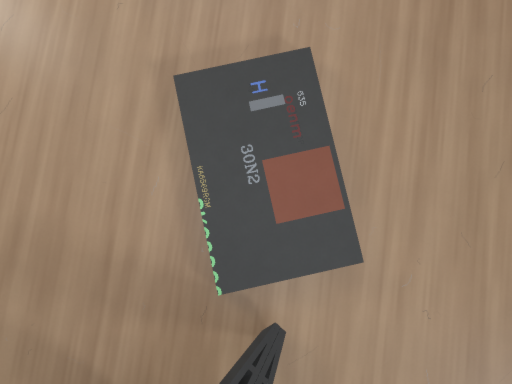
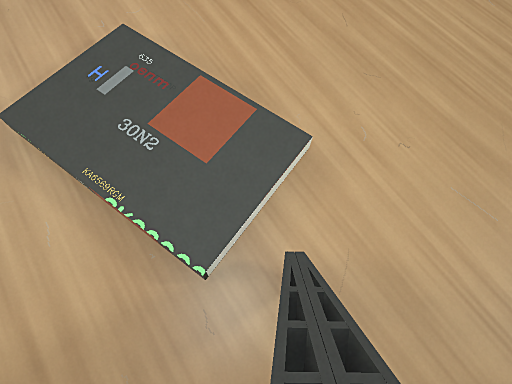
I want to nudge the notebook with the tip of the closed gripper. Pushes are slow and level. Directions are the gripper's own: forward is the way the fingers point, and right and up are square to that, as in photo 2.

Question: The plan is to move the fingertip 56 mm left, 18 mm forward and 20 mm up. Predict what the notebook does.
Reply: It slides, and turns clockwise by about 15° (seen from above).

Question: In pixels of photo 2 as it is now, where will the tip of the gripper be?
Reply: [170, 204]
